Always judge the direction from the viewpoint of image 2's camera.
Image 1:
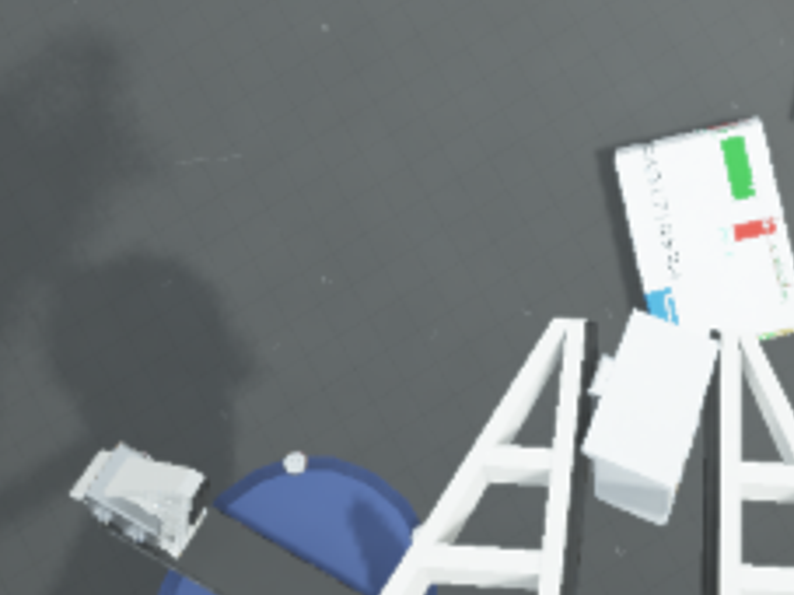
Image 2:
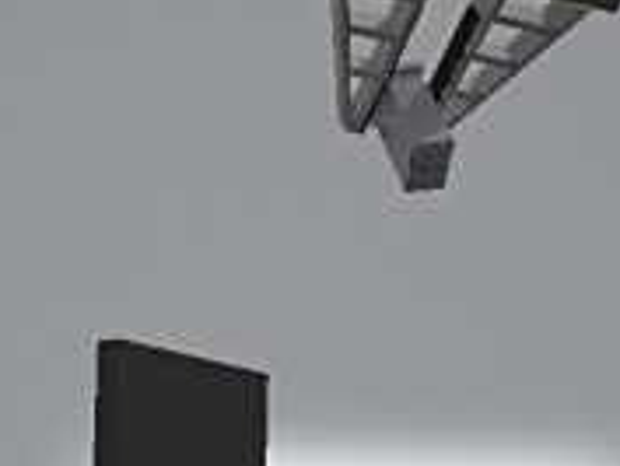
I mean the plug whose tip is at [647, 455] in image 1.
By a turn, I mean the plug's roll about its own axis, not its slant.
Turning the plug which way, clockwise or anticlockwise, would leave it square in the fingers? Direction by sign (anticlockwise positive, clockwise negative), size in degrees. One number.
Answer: -17
